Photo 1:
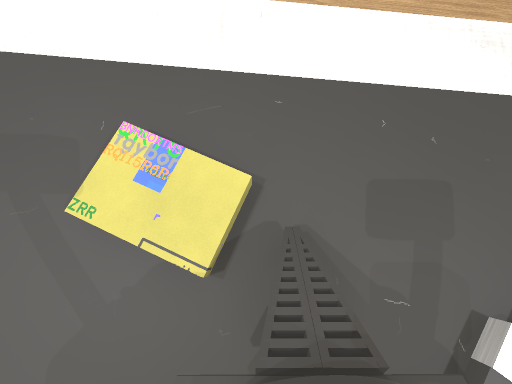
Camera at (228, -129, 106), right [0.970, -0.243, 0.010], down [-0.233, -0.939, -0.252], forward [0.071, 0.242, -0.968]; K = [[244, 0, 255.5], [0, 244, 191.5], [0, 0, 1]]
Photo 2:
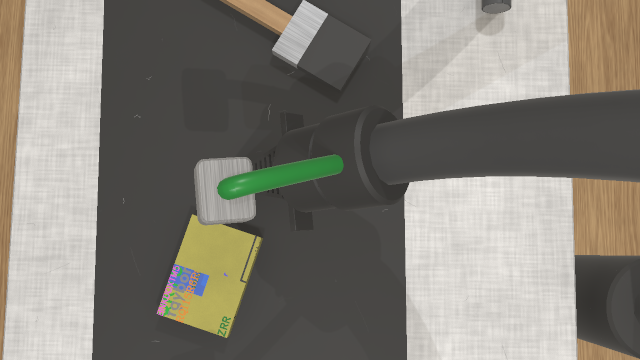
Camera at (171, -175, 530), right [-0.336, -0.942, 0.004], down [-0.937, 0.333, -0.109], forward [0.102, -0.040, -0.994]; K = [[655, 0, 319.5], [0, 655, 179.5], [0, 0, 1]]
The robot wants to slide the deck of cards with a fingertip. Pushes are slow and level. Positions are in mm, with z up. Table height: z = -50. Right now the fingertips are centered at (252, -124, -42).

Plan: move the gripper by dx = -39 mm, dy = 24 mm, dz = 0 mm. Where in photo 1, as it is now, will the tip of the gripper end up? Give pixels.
(218, 213)

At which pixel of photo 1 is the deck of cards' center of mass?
(165, 196)

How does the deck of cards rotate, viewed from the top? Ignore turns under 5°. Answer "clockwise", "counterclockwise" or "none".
none
